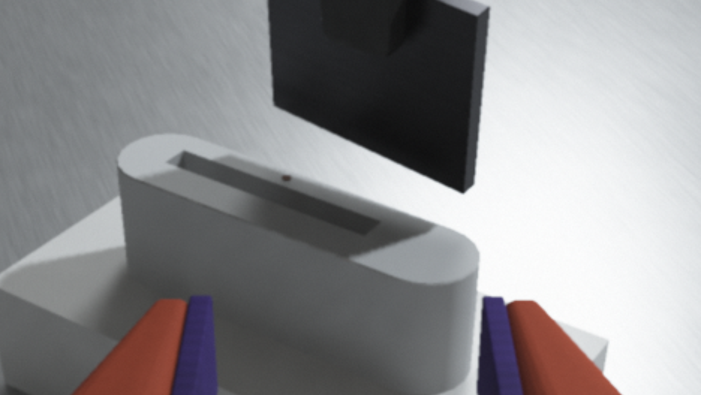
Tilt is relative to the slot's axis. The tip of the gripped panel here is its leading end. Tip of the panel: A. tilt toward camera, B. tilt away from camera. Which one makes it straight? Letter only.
A

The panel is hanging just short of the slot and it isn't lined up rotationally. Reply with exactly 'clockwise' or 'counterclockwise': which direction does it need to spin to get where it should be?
counterclockwise

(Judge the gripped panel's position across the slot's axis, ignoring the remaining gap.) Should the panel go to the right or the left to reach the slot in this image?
The left

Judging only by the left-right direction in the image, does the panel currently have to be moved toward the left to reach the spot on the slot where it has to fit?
Yes

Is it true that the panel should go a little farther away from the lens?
No

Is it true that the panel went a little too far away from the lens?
Yes
